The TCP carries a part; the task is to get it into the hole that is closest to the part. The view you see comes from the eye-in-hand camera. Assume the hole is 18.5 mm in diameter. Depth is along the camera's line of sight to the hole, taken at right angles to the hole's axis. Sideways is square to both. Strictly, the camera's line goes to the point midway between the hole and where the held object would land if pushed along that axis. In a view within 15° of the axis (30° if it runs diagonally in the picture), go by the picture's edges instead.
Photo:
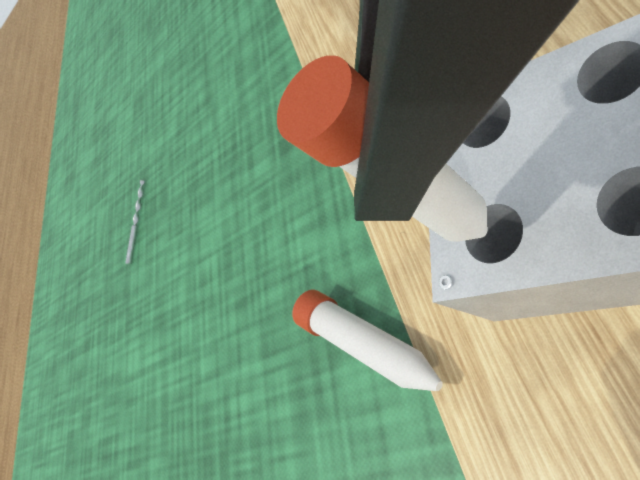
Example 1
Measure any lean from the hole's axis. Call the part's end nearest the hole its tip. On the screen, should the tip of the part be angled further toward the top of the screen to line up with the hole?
Yes
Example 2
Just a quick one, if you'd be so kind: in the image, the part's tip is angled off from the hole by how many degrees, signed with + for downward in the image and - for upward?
+5°
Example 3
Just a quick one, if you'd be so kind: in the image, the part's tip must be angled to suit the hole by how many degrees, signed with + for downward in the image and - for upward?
-5°
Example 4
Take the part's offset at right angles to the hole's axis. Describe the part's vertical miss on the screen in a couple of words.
Too far down
